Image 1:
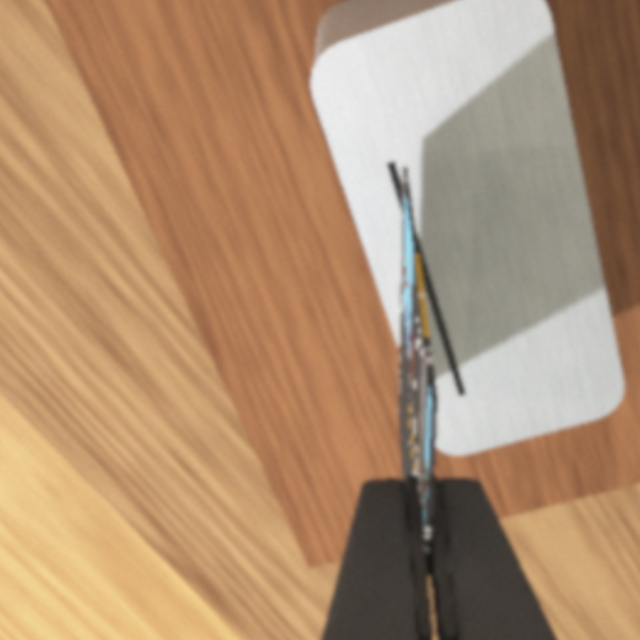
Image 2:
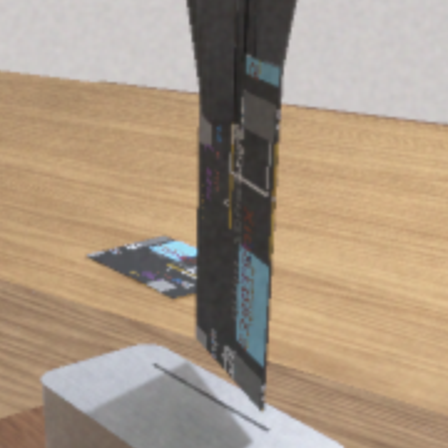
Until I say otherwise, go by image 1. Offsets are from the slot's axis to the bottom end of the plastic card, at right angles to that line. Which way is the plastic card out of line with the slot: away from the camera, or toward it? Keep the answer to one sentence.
It is out of line toward the camera.

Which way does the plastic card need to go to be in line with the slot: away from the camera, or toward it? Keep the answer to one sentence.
It needs to go away from the camera.

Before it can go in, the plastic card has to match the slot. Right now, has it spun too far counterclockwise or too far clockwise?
clockwise

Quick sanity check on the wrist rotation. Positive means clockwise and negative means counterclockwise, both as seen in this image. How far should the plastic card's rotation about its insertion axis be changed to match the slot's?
-17.8°

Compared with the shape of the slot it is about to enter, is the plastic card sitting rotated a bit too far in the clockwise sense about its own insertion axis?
Yes

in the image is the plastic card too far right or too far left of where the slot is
too far left

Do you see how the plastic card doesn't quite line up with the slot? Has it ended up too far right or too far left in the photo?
It's ended up too far left.
